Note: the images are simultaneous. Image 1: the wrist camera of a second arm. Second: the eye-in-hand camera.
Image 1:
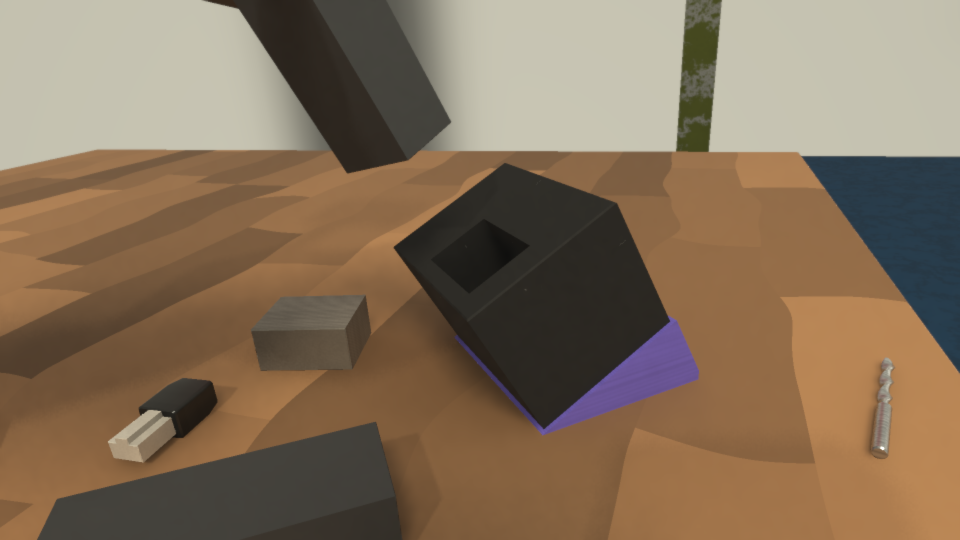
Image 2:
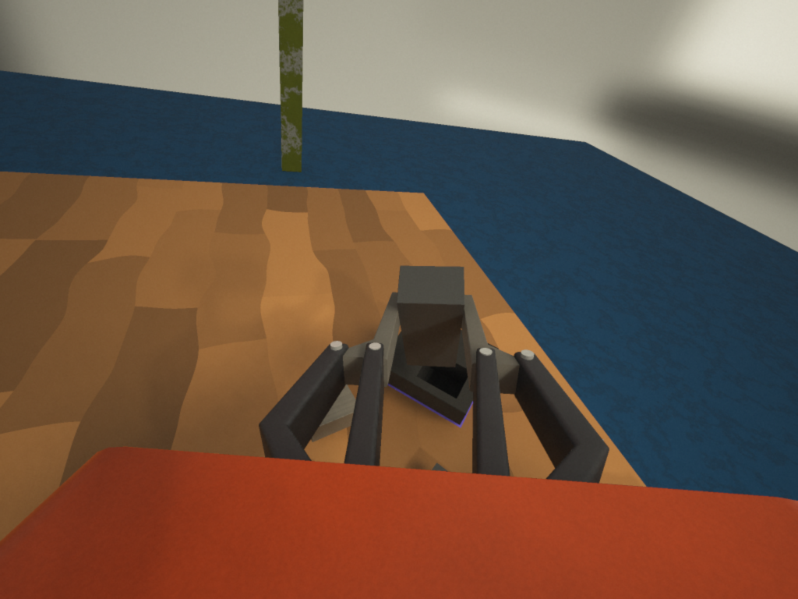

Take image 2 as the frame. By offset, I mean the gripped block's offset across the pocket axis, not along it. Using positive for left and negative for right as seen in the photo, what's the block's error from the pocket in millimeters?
+10 mm
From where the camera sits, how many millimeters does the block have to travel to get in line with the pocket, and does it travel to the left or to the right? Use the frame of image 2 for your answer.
10 mm, to the right
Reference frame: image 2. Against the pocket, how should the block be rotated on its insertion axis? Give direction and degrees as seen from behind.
Clockwise 26.6°
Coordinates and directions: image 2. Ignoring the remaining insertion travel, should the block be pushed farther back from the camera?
No.
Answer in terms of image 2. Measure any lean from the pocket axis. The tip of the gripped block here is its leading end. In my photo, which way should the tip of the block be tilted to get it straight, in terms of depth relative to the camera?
Away from the camera
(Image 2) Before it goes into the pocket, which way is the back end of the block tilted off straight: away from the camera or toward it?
The back end is tilted 3.6° away from the camera.
